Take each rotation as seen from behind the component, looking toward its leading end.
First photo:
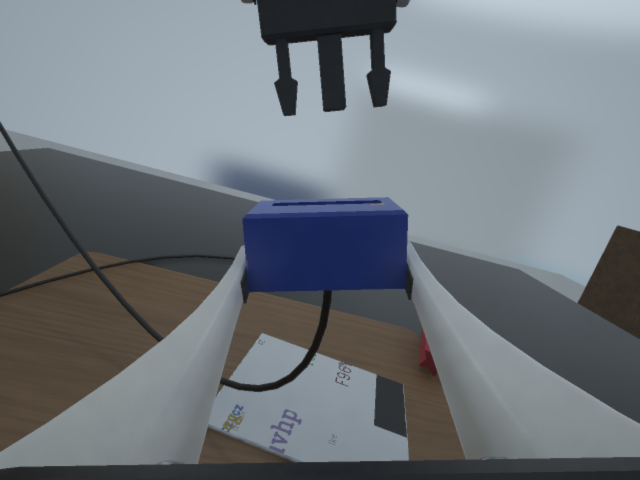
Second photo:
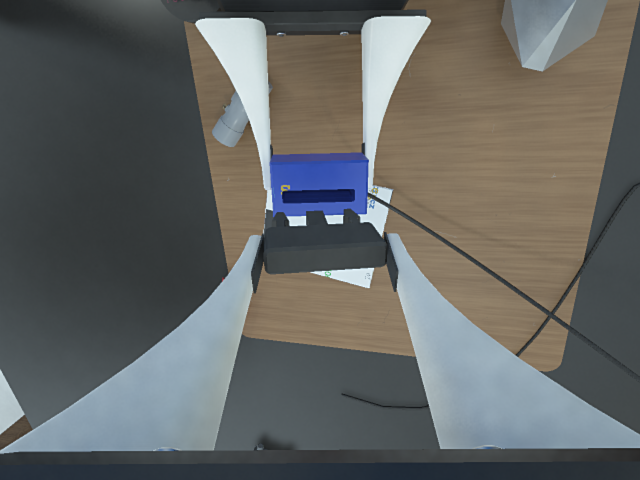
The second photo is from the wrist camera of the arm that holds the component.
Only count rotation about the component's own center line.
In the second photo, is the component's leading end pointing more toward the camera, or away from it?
away
